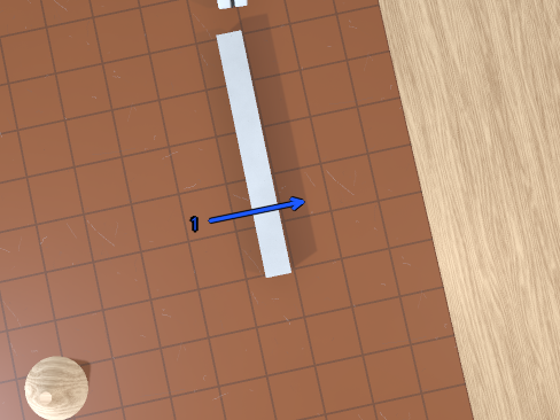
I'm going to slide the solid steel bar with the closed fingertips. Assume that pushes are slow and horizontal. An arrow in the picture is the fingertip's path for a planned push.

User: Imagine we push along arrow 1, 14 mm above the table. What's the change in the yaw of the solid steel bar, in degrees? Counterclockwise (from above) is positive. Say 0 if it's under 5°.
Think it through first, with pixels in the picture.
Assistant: The push goes from (210, 220) to (301, 201).
In the picture, it goes mostly right.
The center of mass is at (253, 153).
The push's line passes below the center of mass.
Pushing right, below the center of mass, turns it counterclockwise.
Answer: 28
